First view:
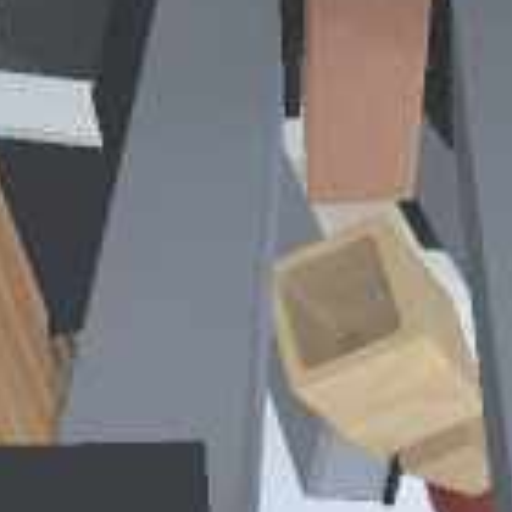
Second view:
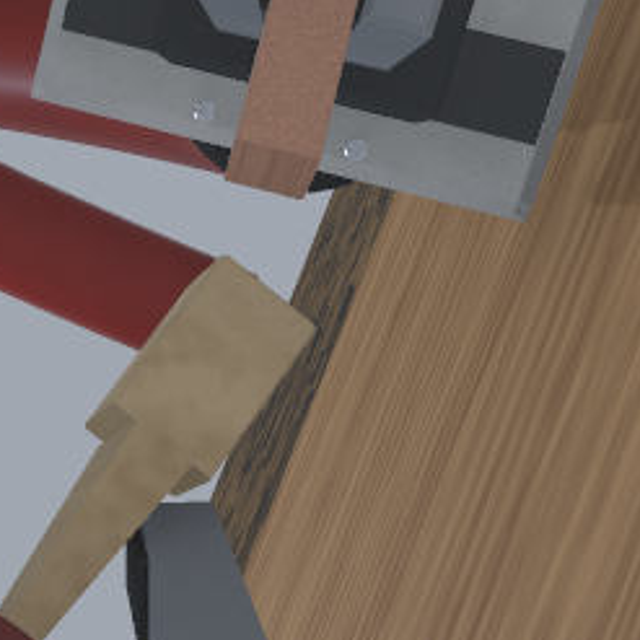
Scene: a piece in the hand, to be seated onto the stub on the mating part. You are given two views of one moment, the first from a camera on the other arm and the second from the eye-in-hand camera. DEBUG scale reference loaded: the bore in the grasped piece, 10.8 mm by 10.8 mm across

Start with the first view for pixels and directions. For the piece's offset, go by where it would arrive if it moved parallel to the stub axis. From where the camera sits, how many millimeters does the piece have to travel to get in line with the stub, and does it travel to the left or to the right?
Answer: 1.3 mm, to the right
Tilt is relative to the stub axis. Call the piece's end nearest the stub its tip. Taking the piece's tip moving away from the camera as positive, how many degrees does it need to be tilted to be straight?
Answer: 3°
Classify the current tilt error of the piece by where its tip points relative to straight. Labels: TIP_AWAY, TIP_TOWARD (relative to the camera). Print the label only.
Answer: TIP_TOWARD
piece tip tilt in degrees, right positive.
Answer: -20
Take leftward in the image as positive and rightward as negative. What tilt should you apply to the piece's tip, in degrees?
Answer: -20°
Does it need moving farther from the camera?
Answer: Yes.
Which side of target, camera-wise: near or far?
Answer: Near.
